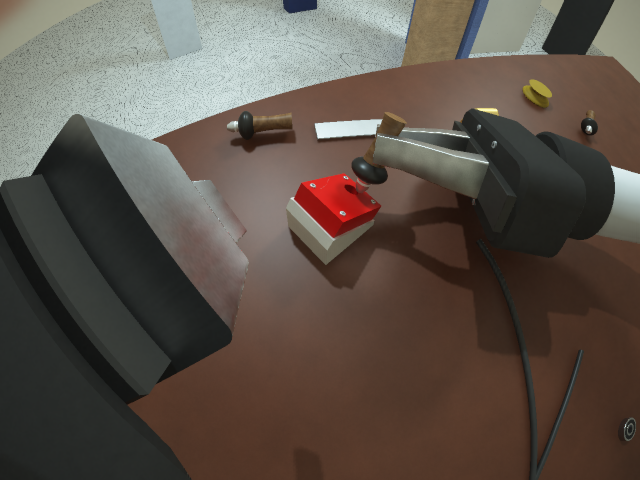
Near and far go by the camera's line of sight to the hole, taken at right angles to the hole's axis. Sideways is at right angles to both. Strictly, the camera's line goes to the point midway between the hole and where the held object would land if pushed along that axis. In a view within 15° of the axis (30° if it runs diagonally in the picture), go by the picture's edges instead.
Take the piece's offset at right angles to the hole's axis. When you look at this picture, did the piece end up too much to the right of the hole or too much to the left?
right
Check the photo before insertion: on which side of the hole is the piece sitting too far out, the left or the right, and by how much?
The right, 5.1 mm
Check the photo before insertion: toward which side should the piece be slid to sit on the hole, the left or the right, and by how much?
The left, 5.1 mm
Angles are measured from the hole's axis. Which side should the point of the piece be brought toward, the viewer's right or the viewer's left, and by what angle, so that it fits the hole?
The viewer's left, 4°
